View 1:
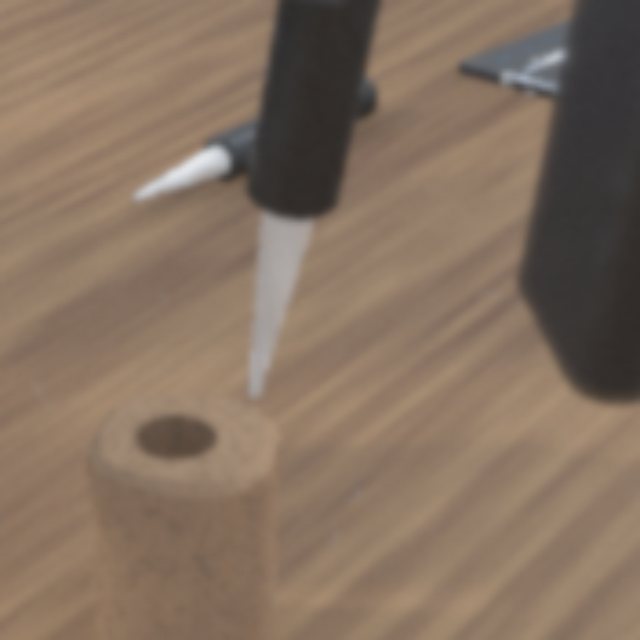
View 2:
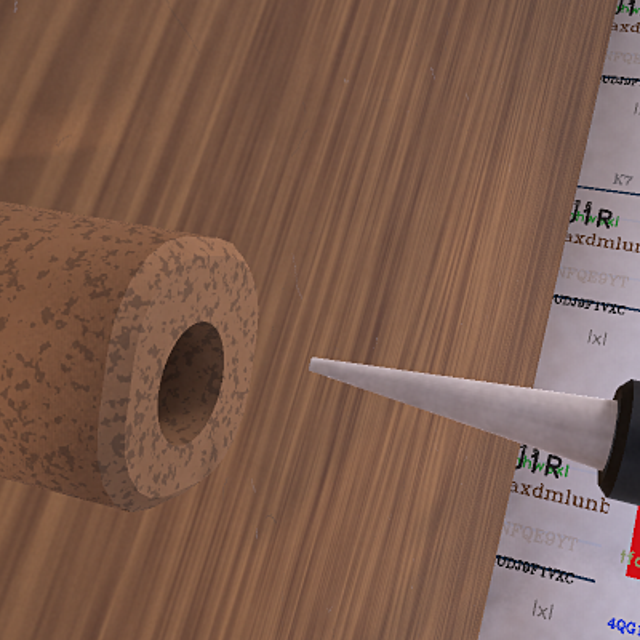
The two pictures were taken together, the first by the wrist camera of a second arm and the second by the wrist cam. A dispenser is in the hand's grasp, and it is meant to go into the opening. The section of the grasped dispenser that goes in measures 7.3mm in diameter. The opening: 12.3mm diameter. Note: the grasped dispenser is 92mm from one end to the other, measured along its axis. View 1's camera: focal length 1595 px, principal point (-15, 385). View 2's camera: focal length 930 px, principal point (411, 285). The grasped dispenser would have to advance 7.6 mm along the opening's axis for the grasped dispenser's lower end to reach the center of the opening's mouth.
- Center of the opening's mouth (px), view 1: (175, 437)
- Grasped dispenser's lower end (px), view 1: (253, 394)
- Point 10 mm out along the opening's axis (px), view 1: (174, 378)
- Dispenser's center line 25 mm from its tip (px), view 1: (282, 245)
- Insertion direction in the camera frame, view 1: [0.07, 0.86, 0.51]
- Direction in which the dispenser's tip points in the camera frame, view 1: [-0.05, 0.80, 0.60]
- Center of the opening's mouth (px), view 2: (192, 383)
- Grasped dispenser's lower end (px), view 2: (311, 364)
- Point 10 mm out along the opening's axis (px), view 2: (286, 404)
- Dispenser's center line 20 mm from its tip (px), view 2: (495, 408)
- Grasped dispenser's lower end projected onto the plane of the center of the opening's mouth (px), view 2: (247, 350)
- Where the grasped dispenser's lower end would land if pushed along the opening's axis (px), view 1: (253, 439)
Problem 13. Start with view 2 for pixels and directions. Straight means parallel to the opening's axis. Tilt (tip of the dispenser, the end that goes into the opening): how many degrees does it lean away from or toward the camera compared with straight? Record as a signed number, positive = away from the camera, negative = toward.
-9.3°
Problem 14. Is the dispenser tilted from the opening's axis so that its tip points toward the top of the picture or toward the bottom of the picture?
Up
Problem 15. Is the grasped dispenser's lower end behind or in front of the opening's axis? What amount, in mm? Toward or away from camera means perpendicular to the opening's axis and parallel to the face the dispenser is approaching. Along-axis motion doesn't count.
Behind, 10.3 mm
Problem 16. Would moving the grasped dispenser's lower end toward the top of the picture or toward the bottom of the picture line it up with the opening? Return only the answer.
Down
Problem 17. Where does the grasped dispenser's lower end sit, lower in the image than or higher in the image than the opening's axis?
Higher
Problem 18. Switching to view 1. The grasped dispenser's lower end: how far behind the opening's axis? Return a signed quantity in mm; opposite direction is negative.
-0.4
